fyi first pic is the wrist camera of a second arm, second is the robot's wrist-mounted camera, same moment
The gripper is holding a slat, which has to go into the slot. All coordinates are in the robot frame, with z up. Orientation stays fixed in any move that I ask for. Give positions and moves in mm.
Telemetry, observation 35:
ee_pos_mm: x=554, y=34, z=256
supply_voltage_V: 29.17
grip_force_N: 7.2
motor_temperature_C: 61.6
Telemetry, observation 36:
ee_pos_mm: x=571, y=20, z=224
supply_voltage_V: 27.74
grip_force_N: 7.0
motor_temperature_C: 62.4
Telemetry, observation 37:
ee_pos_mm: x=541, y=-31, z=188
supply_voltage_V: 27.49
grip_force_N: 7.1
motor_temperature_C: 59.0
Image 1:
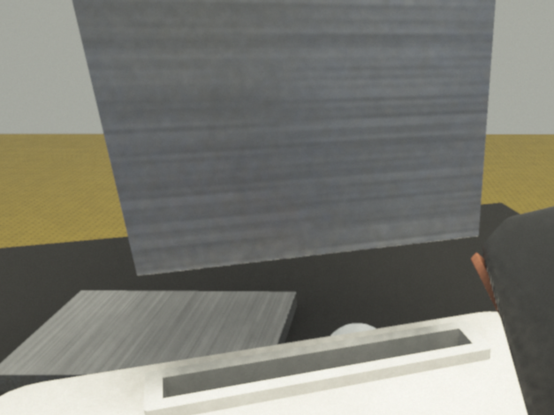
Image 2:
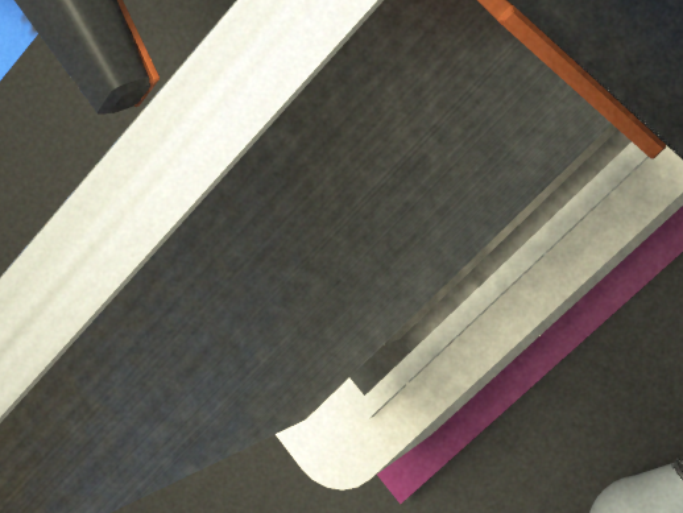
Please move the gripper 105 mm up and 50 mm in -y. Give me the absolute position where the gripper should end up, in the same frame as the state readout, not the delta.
x=541, y=-81, z=293
